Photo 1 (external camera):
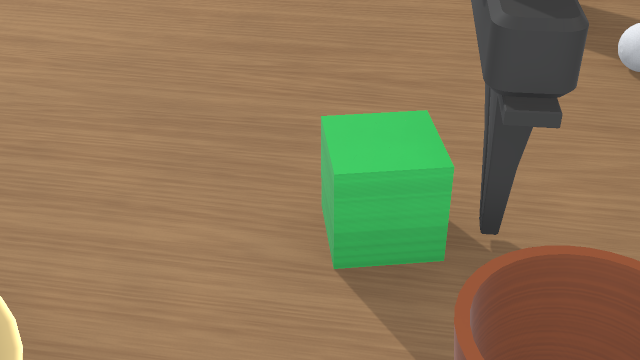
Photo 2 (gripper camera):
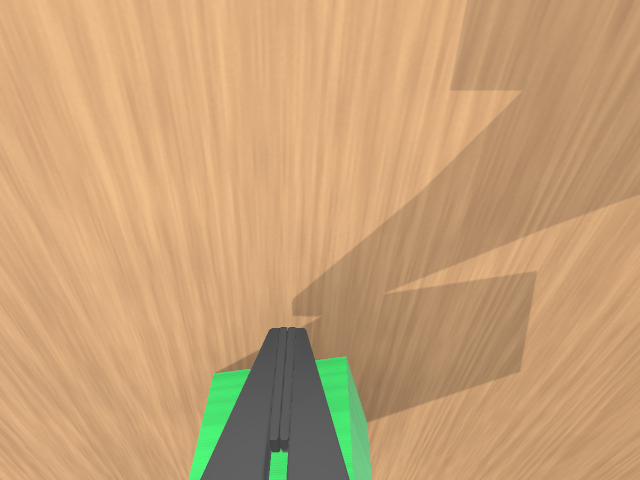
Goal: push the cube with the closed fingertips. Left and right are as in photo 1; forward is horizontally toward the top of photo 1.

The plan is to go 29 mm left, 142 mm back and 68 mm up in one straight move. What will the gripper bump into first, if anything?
The cup
